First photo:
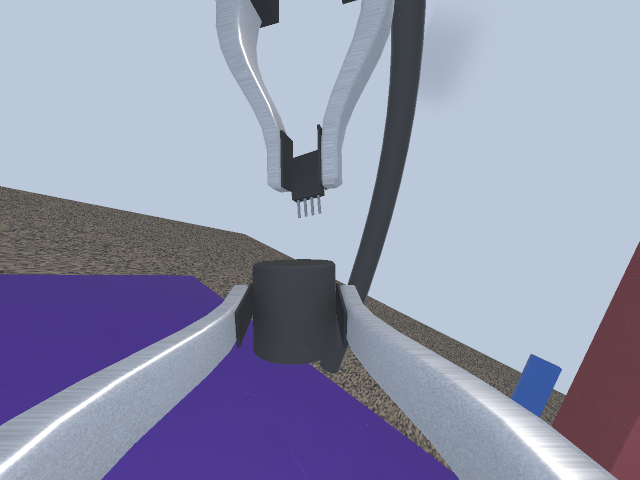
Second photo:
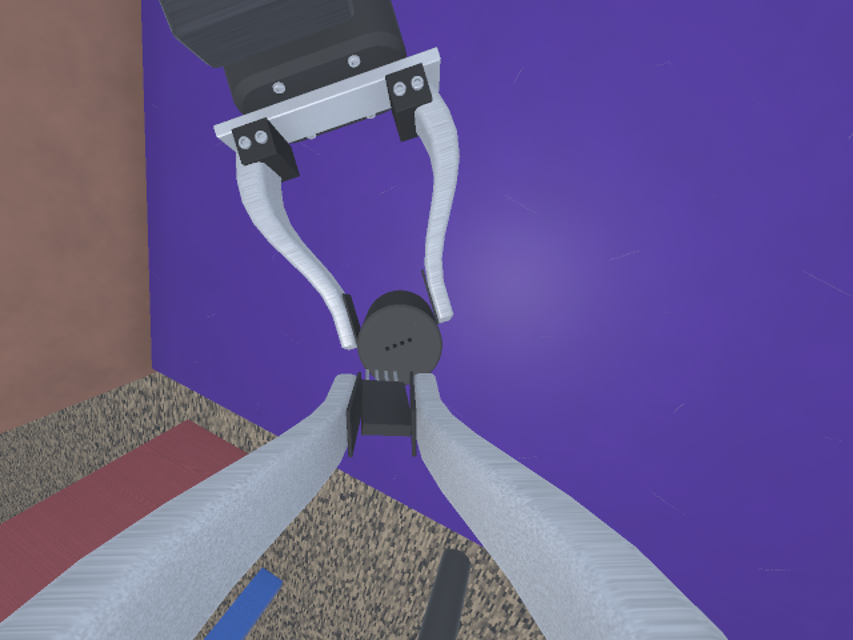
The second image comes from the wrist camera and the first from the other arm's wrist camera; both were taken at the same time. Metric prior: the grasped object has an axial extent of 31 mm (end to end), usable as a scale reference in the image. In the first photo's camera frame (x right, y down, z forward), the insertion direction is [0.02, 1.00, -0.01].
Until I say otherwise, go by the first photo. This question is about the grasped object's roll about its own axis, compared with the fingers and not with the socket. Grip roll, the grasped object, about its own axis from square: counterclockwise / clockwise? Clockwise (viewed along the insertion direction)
clockwise
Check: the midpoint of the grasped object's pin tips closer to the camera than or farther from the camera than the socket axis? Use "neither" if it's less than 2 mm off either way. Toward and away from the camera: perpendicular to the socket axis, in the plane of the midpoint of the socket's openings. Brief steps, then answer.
The first photo: leading end at (309, 215), socket at (294, 262)
The second photo: leading end at (381, 371), socket at (398, 344)
Let g be the gap along the axis, d the offset away from the first photo's camera, and s the offset to the right in the first photo
s ≈ 7.3 mm
In the first photo it looks 21.3 mm out along the axis: 1.0 g + 0.09 d = 21.3
In the second photo it looks 10.3 mm out along the axis: 0.32 g + 0.89 d + 0.32 s = 10.3
Solving: g = 21.2 mm, d = 1.3 mm
So: neither
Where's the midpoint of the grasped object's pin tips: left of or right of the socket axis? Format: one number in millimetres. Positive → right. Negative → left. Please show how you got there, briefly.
Leading end at (309, 215), socket at (294, 262)
Gap along the axis ≈ 21.3 mm
Pushed straight in, it lands at (310, 261)
Its miss has a component of 15.9 px right
Scale that way ≈ 2.19 px/mm
Offset = 15.9 / 2.19 = 7.3 mm
So: 7.3
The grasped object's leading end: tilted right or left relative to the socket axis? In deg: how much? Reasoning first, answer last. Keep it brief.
Leading end at (309, 215)
30 mm back along its center line: (305, 157)
If it were straight, that would be at (308, 150)
The difference has a component of 2.6 px left
At about 2.1 px/mm, that's 2.6 / 2.1 = 1.2 mm
Its tail end leans asin(1.2 / 30) = 2° that way, so its leading end points right
So: 2° right
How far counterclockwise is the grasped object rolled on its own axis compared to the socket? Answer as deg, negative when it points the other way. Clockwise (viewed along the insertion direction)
-30
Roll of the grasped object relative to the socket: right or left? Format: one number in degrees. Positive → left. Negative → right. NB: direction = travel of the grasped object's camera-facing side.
30
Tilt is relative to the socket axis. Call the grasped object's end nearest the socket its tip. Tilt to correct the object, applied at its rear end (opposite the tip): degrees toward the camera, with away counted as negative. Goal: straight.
13°
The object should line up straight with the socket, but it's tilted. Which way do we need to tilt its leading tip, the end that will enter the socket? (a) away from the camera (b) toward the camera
a
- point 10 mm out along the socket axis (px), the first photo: (294, 240)
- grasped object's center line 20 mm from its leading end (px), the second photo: (384, 406)
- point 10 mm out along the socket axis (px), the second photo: (398, 352)
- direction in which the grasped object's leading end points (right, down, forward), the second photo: [-0.13, -0.43, 0.89]
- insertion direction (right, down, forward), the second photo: [-0.02, -0.24, 0.97]
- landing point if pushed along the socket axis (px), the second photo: (383, 352)
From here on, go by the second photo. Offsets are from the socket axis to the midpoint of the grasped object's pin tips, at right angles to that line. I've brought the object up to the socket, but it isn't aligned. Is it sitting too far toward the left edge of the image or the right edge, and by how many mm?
The left edge, 6.1 mm
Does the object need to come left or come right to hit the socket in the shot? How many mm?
Right, 6.1 mm
